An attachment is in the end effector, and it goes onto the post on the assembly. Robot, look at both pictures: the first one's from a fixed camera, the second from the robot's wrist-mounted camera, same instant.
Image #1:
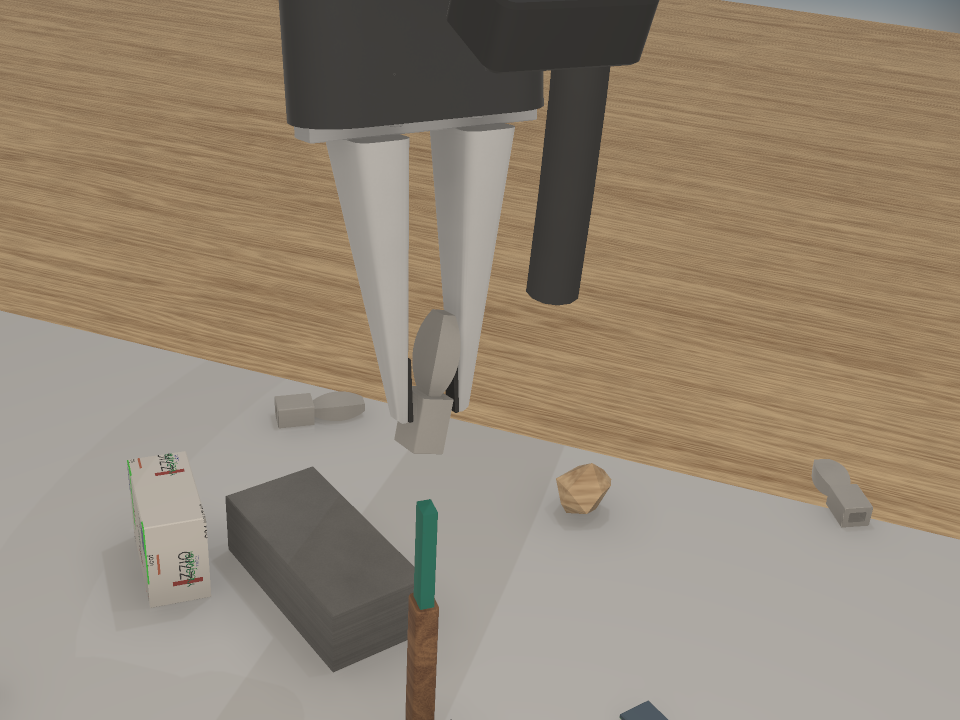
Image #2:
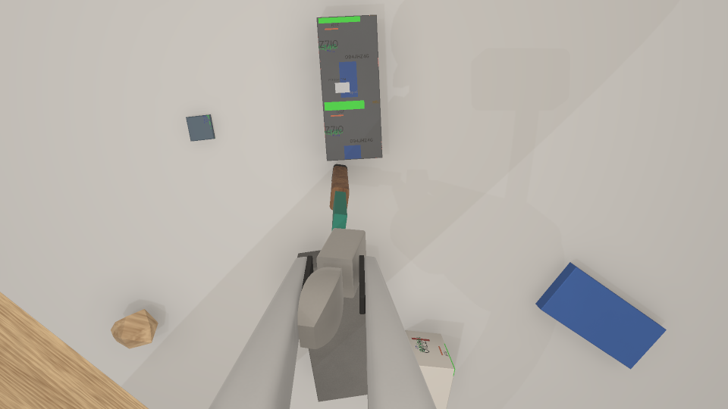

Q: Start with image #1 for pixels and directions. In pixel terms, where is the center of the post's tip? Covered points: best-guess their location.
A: [427, 507]
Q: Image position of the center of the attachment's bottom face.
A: [418, 446]
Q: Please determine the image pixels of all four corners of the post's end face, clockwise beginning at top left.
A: [415, 501], [430, 498], [438, 513], [423, 515]
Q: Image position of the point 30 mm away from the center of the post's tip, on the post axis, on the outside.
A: [429, 449]
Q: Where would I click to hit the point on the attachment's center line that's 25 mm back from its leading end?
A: [429, 389]
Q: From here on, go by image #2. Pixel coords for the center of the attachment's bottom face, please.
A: [350, 247]
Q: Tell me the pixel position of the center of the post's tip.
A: [339, 224]
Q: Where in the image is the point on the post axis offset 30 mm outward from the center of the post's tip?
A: [339, 244]
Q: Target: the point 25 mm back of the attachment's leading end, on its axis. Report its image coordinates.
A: [334, 279]
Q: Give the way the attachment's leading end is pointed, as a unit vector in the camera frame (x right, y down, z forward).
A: [0.22, -0.43, 0.88]
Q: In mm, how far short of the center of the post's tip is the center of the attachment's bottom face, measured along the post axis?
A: 31.9 mm
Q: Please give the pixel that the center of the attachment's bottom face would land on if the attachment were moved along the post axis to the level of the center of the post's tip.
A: [348, 225]
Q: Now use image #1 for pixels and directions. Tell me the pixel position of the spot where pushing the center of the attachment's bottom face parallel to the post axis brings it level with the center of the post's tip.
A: [416, 509]
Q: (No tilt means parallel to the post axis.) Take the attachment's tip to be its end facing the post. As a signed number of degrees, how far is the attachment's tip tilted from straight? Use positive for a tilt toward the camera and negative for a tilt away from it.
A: +18°
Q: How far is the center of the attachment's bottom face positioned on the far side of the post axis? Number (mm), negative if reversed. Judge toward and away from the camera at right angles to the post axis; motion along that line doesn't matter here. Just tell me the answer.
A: -1.5
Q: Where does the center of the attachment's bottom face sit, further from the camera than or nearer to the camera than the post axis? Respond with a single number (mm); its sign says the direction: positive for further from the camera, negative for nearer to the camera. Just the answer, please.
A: -1.5
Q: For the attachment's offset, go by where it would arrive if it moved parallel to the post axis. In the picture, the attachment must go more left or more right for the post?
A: More right
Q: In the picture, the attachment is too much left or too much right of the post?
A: Too much left
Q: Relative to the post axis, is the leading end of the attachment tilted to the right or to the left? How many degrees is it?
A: 9 deg left
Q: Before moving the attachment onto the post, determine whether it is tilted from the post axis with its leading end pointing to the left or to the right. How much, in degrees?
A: 9 deg left
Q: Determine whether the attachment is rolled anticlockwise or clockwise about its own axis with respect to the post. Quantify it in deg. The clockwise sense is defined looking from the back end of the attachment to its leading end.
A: 9 deg anticlockwise
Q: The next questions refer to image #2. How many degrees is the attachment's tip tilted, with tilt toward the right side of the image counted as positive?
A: 16°
